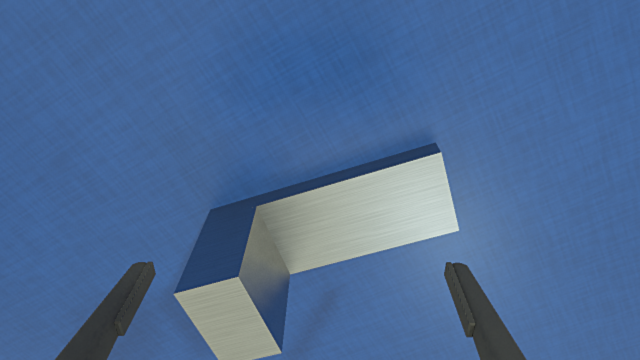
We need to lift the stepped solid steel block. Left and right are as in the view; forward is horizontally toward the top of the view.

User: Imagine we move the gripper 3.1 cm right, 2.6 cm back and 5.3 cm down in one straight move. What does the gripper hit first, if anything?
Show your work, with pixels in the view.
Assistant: Path of the gripper's tip: (299, 267) to (367, 238)
Height above the table: 7.5 cm to 2.2 cm
After 3.6 cm, a finger hits the stepped solid steel block at (205, 285).
Answer: The stepped solid steel block

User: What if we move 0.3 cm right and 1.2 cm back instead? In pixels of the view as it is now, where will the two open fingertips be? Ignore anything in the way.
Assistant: (168, 290) and (448, 291)

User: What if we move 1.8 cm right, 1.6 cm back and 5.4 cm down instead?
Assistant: (233, 220) and (448, 220)
